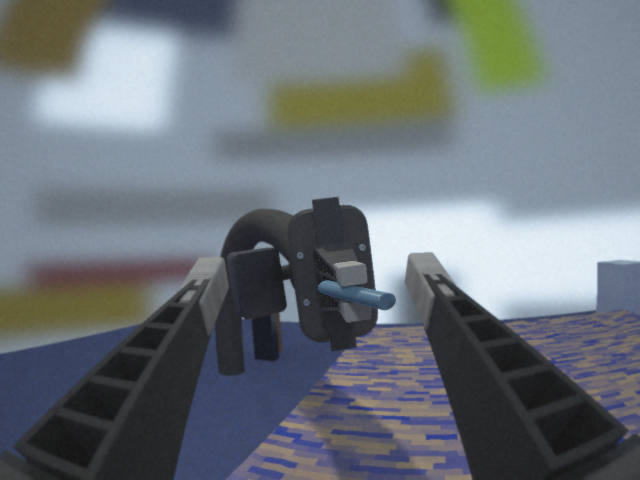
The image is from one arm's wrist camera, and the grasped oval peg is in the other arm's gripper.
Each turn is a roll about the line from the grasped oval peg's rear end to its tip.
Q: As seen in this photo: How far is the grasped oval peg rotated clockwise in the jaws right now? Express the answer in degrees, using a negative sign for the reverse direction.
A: 5

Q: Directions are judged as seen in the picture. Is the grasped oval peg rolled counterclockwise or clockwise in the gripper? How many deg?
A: clockwise, 5°

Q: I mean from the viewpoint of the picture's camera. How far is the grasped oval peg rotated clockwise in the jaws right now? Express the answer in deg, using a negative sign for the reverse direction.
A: 5

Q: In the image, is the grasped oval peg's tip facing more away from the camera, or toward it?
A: toward

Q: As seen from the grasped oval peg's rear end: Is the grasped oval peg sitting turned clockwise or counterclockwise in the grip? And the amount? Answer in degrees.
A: counterclockwise, 5°
